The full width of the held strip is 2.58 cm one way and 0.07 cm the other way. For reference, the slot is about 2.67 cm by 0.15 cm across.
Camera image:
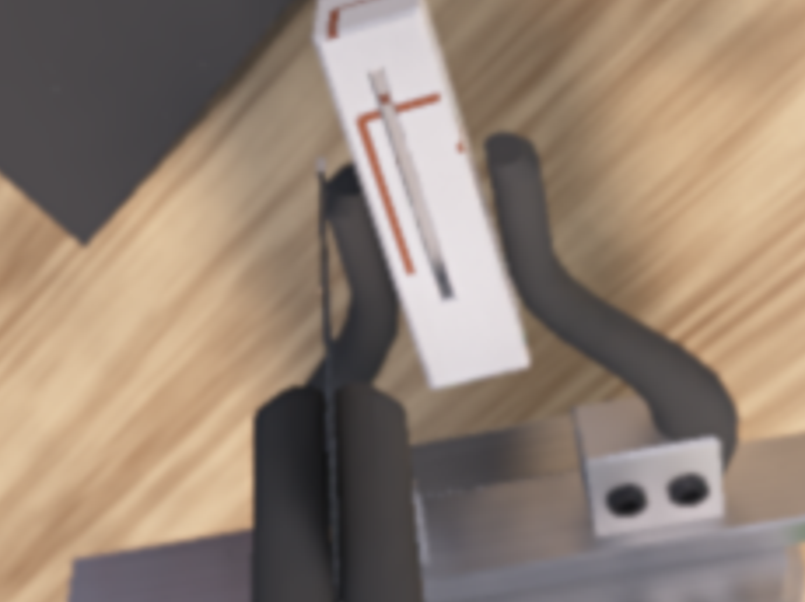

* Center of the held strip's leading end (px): (324, 290)
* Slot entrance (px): (412, 189)
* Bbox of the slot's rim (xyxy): [366, 69, 454, 301]
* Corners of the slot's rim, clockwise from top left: (366, 73), (381, 69), (454, 298), (441, 301)
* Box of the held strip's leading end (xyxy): [317, 161, 332, 411]
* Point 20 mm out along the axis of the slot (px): (417, 279)
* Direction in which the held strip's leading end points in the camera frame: [0.01, -0.28, 0.96]
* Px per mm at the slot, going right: 9.8
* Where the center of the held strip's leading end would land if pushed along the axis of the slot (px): (330, 212)

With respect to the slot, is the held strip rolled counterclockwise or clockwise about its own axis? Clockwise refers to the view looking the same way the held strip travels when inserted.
Clockwise

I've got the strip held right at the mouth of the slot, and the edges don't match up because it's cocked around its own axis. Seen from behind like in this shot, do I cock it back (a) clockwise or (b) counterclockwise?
b

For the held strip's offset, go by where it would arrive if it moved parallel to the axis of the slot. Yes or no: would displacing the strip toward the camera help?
Yes

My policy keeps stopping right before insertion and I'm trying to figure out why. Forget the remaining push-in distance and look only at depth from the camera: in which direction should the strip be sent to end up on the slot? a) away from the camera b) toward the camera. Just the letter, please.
b

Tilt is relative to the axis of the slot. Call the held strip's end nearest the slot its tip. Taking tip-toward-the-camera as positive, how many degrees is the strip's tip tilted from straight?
-3 degrees

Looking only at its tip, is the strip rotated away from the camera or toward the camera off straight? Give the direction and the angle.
Away from the camera, 3°

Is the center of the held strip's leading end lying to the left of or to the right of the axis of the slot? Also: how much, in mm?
8.4 mm left

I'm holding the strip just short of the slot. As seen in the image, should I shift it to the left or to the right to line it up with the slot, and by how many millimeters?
To the right, 8.4 mm

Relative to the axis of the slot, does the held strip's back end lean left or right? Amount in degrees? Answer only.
3 degrees right

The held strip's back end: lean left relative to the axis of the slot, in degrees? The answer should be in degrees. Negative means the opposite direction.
-3
